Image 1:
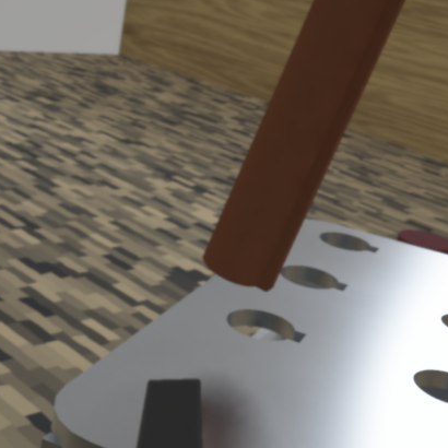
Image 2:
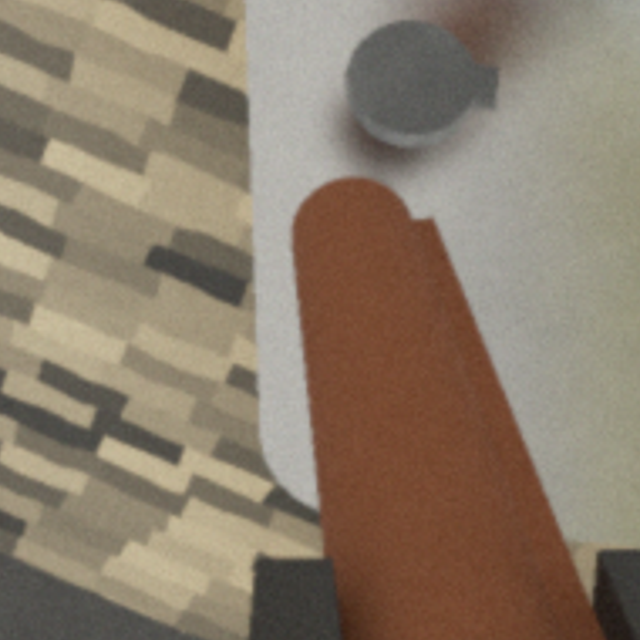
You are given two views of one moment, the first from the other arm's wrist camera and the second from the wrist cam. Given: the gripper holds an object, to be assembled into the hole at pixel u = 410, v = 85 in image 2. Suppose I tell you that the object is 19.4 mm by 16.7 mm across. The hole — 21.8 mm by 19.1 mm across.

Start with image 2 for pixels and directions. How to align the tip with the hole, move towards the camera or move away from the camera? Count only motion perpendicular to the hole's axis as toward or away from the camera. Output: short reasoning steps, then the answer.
Image 2: tip at (351, 233), hole at (410, 85)
Image 1: tip at (231, 271), hole at (260, 324)
Let g be the gap along the axis, d the offset away from image 2's camera, and s the offset to the right in image 2
s ≈ -2.3 mm
In image 2 it looks 21.3 mm out along the axis: 0.34 g + 0.94 d + 0.02 s = 21.3
In image 1 it looks 11.6 mm out along the axis: 0.92 g - 0.35 d - 0.2 s = 11.6
Solving: g = 18.2 mm, d = 16.1 mm
=> towards
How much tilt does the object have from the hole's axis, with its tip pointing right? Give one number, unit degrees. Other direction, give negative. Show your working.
Tip at (351, 233)
50 mm back along its center line: (392, 409)
If it were straight, that would be at (290, 441)
The difference has a component of 89.1 px right
At about 9.89 px/mm, that's 89.1 / 9.89 = 9.0 mm
Its rear end leans asin(9.0 / 50) = 10° that way, so its tip points left
=> -10
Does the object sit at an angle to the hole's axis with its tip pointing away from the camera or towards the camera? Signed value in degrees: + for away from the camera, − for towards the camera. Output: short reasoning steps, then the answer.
Tip at (351, 233)
50 mm back along its center line: (392, 409)
If it were straight, that would be at (290, 441)
The difference has a component of 51.8 px towards the camera
At about 8.14 px/mm, that's 51.8 / 8.14 = 6.4 mm
Its rear end leans asin(6.4 / 50) = 7° that way, so its tip points away from the camera
=> 7
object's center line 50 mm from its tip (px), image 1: (311, 92)
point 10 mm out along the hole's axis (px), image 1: (267, 291)
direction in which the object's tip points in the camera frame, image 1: [-0.37, 0.89, 0.25]
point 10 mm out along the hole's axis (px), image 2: (404, 109)
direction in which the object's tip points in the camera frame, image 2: [-0.01, -0.37, 0.93]
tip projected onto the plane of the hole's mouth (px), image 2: (367, 180)
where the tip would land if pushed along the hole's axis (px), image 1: (219, 336)
